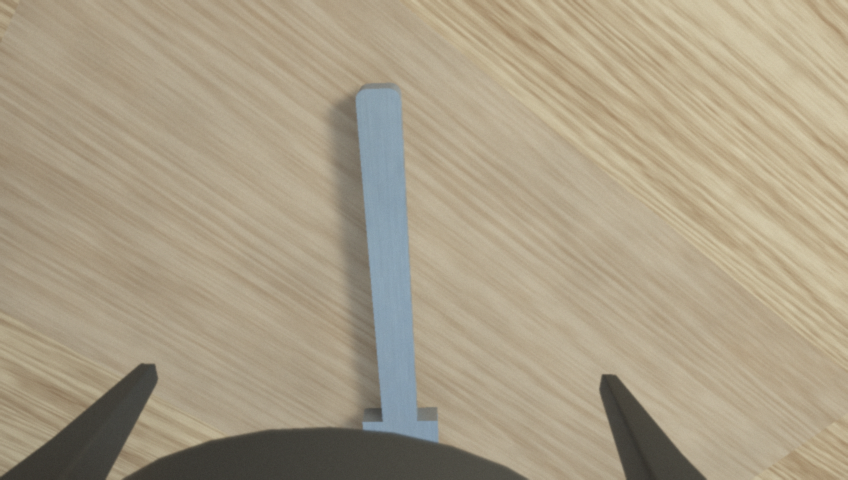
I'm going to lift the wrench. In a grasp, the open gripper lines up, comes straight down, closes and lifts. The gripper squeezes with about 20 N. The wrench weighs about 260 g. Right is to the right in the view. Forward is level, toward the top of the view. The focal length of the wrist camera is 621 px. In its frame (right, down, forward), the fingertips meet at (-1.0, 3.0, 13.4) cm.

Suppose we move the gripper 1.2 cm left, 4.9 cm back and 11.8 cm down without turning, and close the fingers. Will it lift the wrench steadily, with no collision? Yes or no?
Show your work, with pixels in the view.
Open fingertips: (263, 286) and (491, 291)
Their height above the table: 0.7 cm
Way in: clear.
The fingers overlap it by 0.3 cm from their tips.
Width at the pads: 1.6 cm
Once gripped, the pads press on it about 5° from head-on.
Weight: about 260 g
Center of mass: (394, 326), 2.0 cm horizontally from the middle of where it's gripped
The pads can hold that.
Answer: Yes

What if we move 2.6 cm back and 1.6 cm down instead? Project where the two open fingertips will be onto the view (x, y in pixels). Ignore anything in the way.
(201, 413) and (572, 421)

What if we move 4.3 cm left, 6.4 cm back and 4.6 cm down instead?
(120, 435) and (410, 442)

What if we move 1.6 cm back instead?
(168, 425) and (589, 436)

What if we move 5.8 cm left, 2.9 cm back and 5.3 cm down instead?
(58, 335) and (363, 342)

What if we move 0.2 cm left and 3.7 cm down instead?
(205, 284) and (561, 292)

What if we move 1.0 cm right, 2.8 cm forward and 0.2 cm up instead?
(176, 262) and (676, 273)

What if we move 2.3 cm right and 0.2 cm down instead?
(266, 365) and (704, 375)
